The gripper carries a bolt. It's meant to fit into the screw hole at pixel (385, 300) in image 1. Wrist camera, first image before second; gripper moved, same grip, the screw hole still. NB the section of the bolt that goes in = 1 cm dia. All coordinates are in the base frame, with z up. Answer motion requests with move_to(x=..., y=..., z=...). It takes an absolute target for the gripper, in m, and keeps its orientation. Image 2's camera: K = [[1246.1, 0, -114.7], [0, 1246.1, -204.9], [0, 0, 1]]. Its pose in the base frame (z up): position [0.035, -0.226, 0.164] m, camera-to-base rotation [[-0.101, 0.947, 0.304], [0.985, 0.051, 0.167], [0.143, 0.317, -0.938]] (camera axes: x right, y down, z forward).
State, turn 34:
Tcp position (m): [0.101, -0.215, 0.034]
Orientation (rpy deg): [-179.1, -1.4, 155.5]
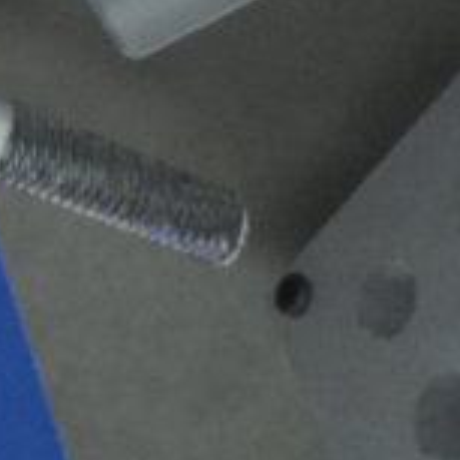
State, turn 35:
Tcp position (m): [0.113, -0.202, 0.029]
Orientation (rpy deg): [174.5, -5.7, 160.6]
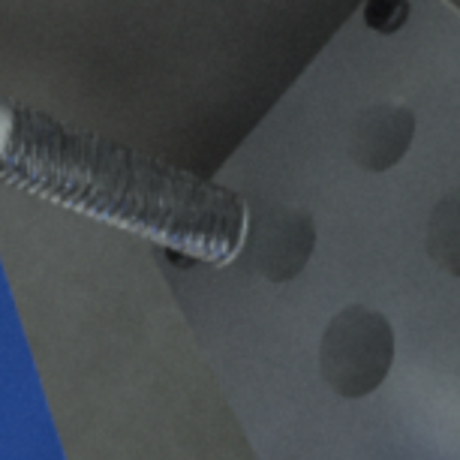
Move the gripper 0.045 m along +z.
move_to(x=0.113, y=-0.202, z=0.074)
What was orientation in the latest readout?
[174.5, -5.7, 160.6]
